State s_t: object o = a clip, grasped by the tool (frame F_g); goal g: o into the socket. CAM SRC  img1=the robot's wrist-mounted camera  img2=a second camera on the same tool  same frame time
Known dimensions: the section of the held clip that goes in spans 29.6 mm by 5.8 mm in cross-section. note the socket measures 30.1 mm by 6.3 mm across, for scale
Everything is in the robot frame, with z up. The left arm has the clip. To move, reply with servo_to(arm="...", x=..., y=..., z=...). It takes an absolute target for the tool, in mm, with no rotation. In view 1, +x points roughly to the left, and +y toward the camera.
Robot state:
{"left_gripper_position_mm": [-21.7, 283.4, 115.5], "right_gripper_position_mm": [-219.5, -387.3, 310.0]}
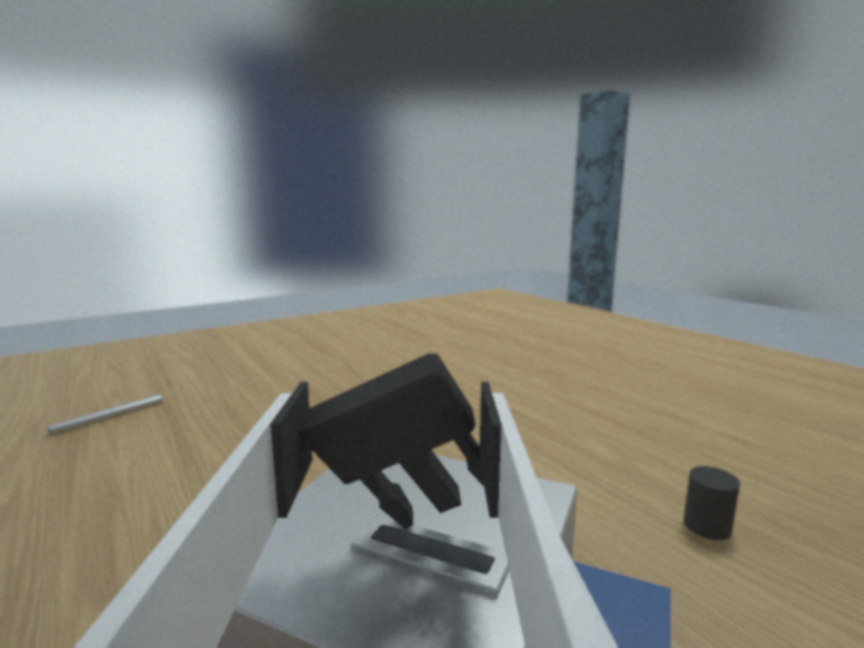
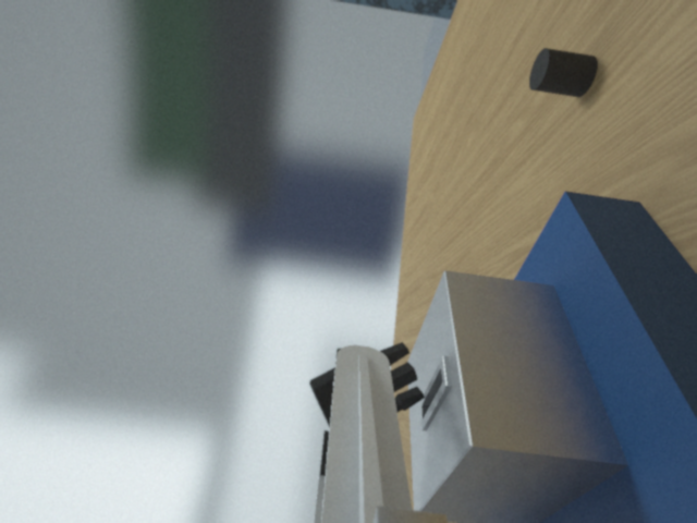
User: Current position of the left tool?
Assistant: [-21.7, 283.4, 115.5]
